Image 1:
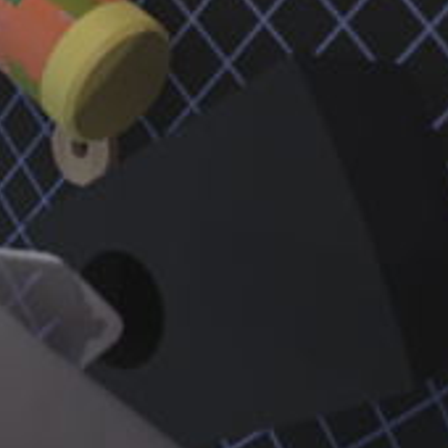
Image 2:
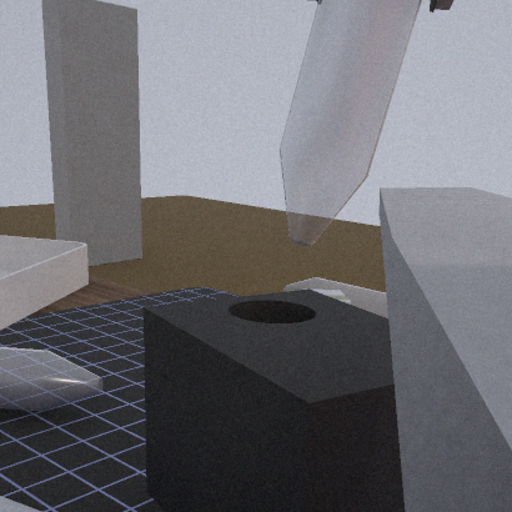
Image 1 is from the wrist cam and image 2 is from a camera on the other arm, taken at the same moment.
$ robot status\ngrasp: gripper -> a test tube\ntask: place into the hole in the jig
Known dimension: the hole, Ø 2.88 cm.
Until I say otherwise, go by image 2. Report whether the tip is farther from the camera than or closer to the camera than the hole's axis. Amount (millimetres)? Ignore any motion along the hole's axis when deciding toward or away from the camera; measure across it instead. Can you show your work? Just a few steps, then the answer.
Image 2: tip at [300, 243], hole at [272, 311]
Image 1: tip at [109, 326], hole at [117, 310]
Let g be the gap along the axis, d the offset away from image 2's camera, and s the offset to the right in image 2
s ≈ 7.6 mm
In image 2 it looks 20.2 mm out along the axis: 0.97 g + 0.26 d = 20.2
In image 1 it looks 2.7 mm across the axis (down is positive): -0.5 d - 0.87 s = 2.7
Solving: g = 25.8 mm, d = -18.6 mm
Answer: closer, 18.6 mm
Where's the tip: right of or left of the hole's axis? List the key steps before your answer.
Tip at [300, 243], hole at [272, 311]
Gap along the axis ≈ 25.9 mm
Pushed straight in, it lands at [295, 328]
Its miss has a component of 24.0 px right
Scale that way ≈ 3.16 px/mm
Offset = 24.0 / 3.16 = 7.6 mm
Answer: right
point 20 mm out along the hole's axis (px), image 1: [61, 325]
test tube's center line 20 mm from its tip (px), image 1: [46, 324]
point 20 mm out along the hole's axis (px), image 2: [275, 250]
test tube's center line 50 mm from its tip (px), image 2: [352, 63]
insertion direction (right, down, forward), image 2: [-0.07, 0.94, 0.34]
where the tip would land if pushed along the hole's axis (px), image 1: [182, 304]
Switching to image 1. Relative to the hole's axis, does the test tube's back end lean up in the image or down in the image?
up
